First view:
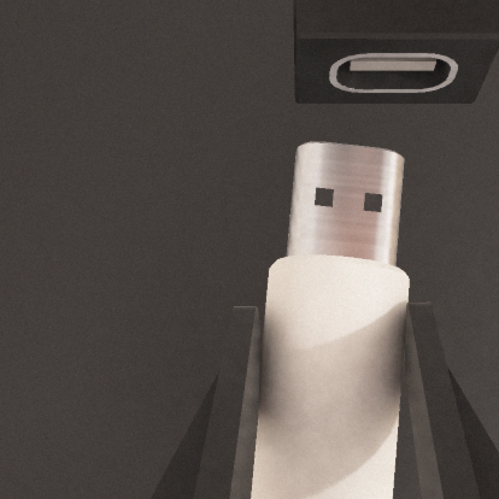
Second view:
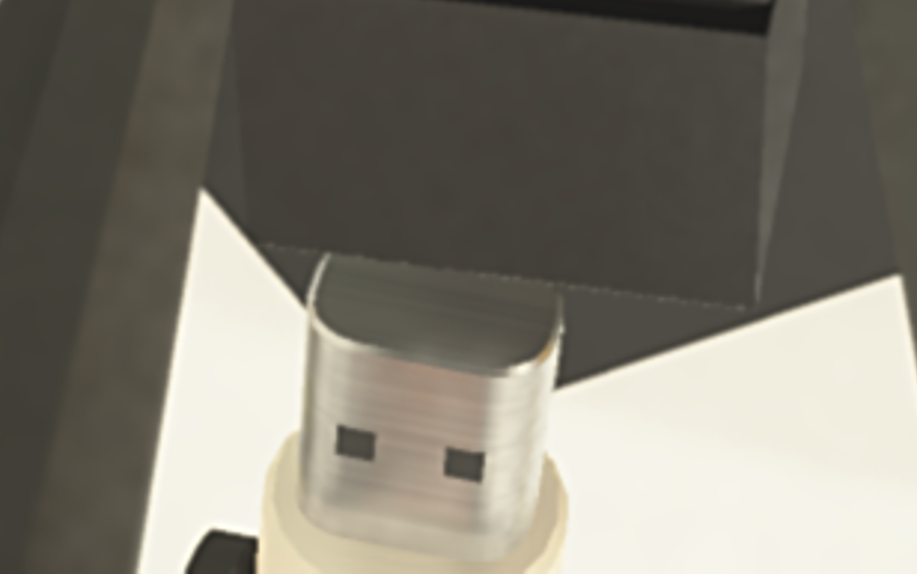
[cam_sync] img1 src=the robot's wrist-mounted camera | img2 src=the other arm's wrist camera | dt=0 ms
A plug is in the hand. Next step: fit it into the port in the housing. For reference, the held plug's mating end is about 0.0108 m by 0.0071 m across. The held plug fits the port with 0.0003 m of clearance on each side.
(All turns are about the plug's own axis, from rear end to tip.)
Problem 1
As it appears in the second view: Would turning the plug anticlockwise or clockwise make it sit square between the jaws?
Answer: clockwise
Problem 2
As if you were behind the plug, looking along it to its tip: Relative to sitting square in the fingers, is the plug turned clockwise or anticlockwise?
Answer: clockwise
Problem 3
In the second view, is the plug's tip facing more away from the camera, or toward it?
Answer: toward
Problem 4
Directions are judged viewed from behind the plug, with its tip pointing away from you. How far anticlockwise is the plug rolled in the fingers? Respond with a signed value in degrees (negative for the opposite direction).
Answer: -4.9
